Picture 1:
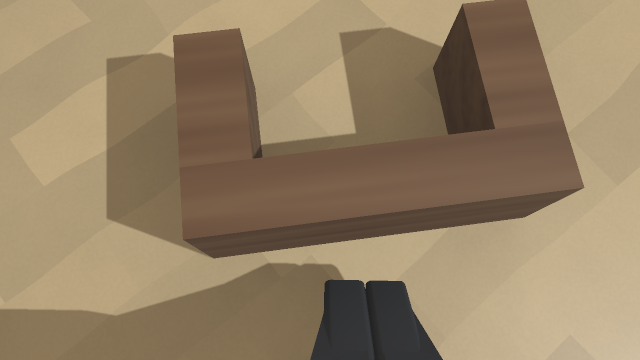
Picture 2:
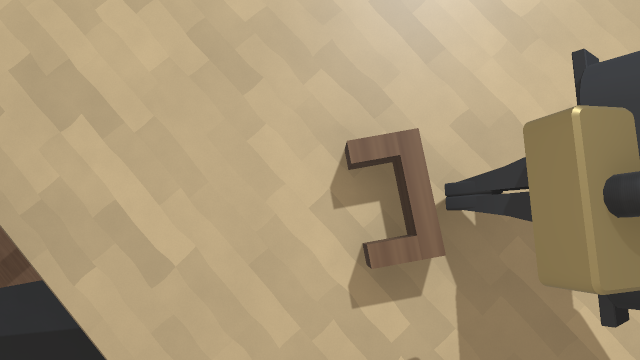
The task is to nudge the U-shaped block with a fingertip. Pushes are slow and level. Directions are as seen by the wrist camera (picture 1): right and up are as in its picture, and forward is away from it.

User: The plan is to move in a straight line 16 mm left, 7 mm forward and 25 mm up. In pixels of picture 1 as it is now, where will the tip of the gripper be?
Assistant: [288, 189]

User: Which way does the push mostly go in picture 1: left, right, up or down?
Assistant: up

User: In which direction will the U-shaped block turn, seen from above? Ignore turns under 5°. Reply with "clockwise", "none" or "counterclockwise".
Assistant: clockwise
